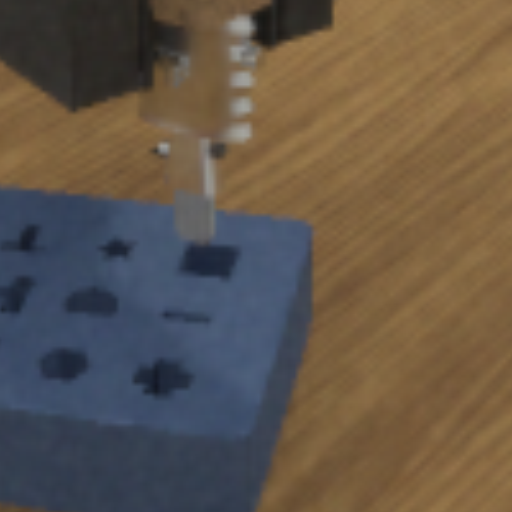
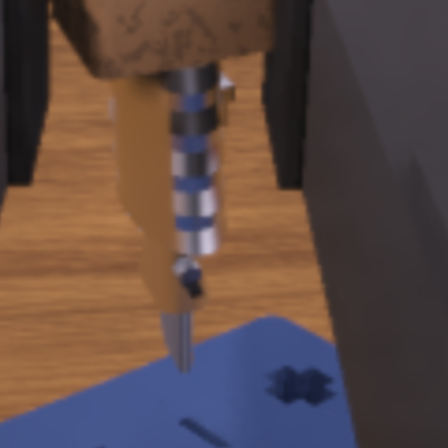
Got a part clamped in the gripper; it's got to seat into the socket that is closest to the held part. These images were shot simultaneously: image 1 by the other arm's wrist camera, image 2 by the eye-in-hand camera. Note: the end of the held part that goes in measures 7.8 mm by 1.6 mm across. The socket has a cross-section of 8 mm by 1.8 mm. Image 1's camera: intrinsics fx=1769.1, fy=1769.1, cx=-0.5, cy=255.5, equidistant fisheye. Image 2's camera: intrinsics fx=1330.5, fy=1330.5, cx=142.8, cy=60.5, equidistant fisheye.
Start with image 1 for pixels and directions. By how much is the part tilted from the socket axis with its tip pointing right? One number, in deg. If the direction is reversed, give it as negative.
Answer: -1

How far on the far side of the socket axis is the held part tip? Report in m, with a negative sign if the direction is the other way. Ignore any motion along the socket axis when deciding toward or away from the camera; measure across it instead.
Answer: 0.005

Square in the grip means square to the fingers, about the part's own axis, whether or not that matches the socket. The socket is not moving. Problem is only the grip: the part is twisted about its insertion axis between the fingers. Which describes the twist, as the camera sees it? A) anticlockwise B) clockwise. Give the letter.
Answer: A

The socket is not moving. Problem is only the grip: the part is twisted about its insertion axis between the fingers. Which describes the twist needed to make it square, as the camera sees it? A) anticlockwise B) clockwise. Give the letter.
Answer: B

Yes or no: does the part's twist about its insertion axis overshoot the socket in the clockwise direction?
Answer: Yes

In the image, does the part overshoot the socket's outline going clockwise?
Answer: Yes.

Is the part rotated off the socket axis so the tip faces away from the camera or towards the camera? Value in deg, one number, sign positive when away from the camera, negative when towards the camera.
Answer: -9

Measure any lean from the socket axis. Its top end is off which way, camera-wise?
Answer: Away from the camera.

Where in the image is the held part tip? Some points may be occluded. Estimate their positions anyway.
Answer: [194, 239]

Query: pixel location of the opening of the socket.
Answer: [187, 316]

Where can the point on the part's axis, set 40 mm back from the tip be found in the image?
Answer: [192, 8]

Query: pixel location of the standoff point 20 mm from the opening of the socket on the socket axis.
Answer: [184, 216]

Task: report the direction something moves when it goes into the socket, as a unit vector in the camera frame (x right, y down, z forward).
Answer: [0.08, 0.82, 0.57]

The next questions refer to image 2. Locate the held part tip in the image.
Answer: [178, 358]

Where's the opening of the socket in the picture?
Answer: [204, 430]

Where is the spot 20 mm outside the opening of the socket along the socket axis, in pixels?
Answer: [217, 284]

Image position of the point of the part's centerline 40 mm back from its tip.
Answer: [160, 33]

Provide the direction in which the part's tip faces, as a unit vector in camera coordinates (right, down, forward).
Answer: [0.05, 0.91, 0.42]

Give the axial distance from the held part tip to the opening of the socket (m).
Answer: 0.012 m

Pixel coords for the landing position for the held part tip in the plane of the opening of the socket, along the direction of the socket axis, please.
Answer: [171, 444]

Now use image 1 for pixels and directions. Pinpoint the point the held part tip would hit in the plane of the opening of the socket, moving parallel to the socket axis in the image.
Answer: [195, 298]

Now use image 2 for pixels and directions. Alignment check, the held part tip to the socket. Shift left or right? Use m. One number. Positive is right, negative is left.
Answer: 0.004

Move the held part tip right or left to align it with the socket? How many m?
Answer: right, 0.004 m
